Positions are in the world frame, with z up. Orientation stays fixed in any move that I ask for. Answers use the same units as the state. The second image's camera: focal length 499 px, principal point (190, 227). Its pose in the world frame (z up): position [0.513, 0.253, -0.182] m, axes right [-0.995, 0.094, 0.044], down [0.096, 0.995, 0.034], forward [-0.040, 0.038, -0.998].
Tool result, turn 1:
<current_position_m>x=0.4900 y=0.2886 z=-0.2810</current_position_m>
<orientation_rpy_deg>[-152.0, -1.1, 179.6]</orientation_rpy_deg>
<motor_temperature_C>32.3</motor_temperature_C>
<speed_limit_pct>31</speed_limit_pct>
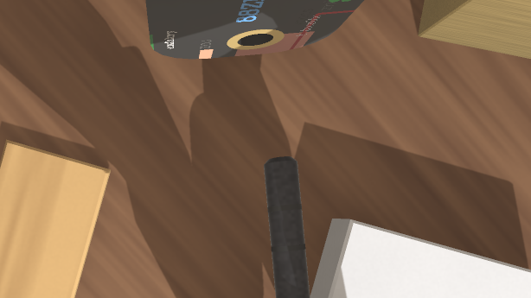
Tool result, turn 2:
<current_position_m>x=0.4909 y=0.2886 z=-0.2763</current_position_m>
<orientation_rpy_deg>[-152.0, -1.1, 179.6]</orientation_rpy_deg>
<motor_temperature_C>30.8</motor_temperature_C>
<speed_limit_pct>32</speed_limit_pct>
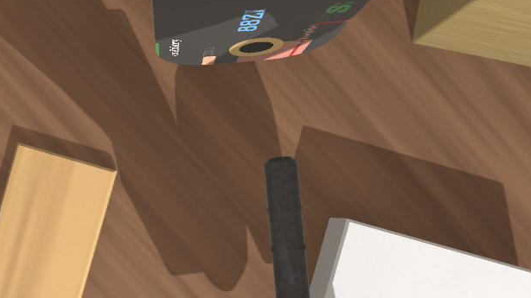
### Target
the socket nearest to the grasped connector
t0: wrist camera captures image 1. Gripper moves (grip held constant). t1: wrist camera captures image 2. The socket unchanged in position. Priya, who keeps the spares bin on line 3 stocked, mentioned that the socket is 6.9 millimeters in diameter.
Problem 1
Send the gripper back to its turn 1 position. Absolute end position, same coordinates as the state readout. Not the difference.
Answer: x=0.4900 y=0.2886 z=-0.2810
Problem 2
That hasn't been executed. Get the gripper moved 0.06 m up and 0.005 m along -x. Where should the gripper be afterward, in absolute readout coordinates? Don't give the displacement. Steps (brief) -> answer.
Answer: Now at x=0.4909 y=0.2886 z=-0.2763
Move by x=-0.0050 y=0.0000 z=0.0600
x: 0.4909 - 0.0050 = 0.4859
y: 0.2886 + 0.0000 = 0.2886
z: -0.2763 + 0.0600 = -0.2163
Answer: x=0.4859 y=0.2886 z=-0.2163
